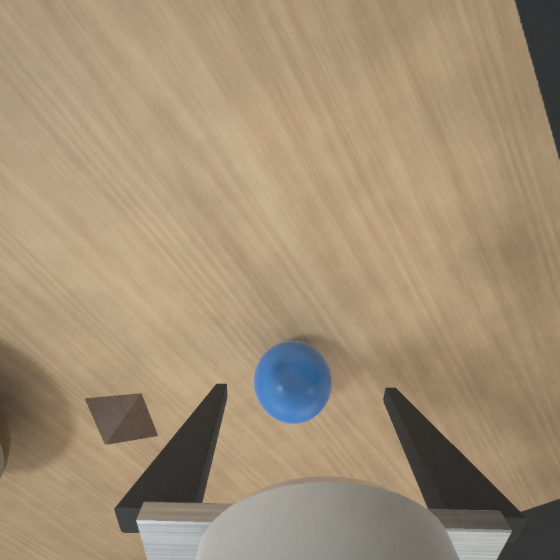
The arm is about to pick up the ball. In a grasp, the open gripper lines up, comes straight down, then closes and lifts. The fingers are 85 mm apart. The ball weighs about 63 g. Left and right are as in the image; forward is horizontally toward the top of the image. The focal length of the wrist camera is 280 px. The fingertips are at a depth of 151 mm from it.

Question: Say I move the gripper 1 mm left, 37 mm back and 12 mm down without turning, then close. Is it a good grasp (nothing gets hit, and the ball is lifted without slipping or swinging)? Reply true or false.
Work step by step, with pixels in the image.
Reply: Open fingertips: (232, 421) and (367, 424)
Their height above the table: 67 mm
Way in: clear.
Between the pads: nothing. They close 9 mm short of it.
Answer: false

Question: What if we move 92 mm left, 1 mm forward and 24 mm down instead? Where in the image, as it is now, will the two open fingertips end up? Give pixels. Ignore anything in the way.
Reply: (87, 358) and (223, 361)
